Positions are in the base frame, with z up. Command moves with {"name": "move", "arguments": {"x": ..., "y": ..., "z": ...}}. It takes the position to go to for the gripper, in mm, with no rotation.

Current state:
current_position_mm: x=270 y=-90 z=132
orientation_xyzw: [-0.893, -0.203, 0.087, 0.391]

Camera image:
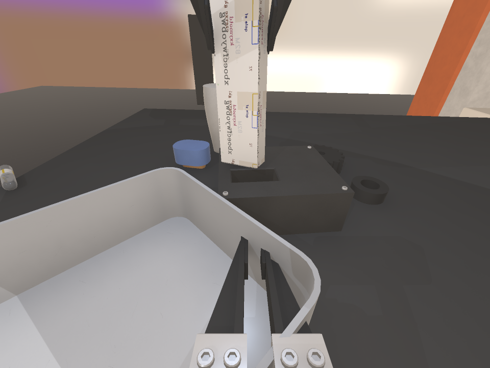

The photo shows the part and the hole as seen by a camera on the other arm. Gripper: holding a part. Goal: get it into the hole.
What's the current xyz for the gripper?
x=270 y=-90 z=132

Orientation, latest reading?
[-0.893, -0.203, 0.087, 0.391]
